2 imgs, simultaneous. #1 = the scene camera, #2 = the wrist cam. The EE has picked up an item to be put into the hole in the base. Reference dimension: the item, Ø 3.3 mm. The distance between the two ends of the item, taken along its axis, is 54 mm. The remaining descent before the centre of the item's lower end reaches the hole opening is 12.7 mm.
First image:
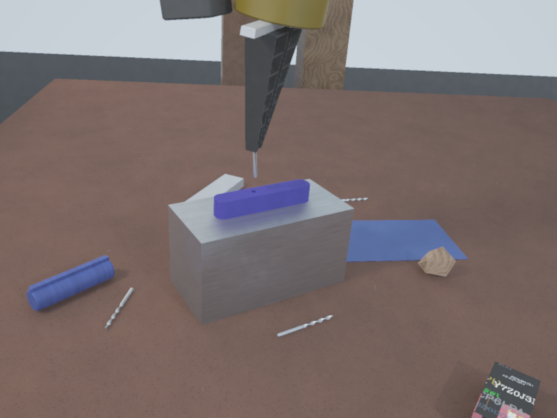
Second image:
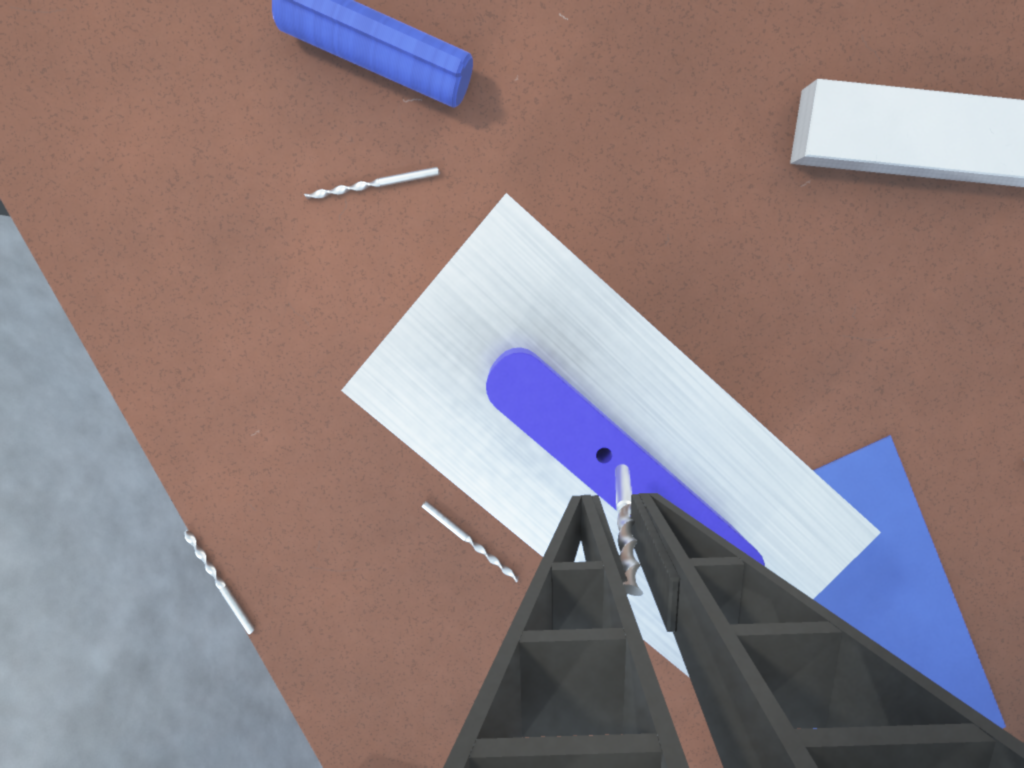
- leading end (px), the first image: [255, 176]
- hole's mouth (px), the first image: [253, 191]
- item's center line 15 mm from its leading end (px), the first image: [255, 161]
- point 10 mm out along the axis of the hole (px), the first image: [254, 180]
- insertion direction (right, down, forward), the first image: [-0.07, 0.89, 0.45]
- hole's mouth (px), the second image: [604, 455]
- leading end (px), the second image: [622, 470]
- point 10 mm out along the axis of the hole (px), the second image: [611, 467]
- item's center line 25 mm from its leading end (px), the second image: [625, 510]
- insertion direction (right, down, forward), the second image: [-0.01, -0.15, 0.99]
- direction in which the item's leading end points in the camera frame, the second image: [0.17, -0.15, 0.97]
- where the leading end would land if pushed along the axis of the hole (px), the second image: [611, 455]
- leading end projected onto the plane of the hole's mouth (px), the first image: [254, 190]
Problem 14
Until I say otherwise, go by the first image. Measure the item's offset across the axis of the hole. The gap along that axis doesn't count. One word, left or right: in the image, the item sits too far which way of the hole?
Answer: right
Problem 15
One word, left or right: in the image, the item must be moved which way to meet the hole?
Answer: left
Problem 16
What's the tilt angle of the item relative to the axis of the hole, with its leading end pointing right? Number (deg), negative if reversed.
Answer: 3
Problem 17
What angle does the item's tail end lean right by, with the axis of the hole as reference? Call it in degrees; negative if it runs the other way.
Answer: -3
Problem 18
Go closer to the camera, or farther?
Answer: Closer.
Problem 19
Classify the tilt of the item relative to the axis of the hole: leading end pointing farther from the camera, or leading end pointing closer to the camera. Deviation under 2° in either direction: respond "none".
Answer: farther
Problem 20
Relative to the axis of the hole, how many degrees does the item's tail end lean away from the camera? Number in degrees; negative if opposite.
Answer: -10
